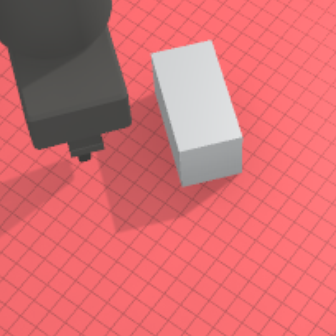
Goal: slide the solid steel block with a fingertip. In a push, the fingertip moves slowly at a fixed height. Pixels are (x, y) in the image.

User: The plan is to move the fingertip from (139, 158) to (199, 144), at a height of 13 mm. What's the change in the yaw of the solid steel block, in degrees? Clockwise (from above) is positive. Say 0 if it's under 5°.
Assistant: -22

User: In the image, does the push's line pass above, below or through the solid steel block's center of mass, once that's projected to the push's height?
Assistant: Below it

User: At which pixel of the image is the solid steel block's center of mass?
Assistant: (196, 113)

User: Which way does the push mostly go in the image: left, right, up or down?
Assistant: right
